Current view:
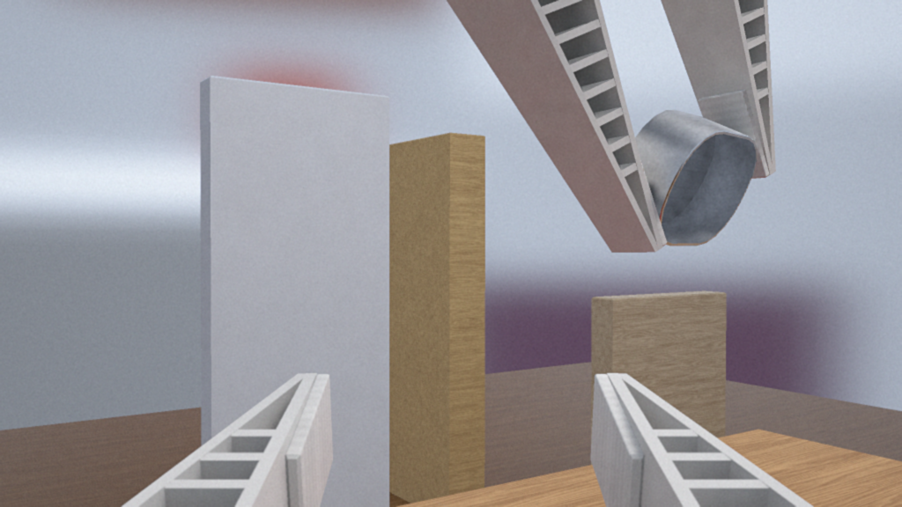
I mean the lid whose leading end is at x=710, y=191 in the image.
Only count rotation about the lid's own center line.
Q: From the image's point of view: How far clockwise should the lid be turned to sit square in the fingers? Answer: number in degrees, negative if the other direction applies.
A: -28

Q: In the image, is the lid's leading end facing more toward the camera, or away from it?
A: toward

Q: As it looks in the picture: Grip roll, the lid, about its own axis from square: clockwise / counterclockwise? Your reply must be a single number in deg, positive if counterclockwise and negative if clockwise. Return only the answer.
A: -28
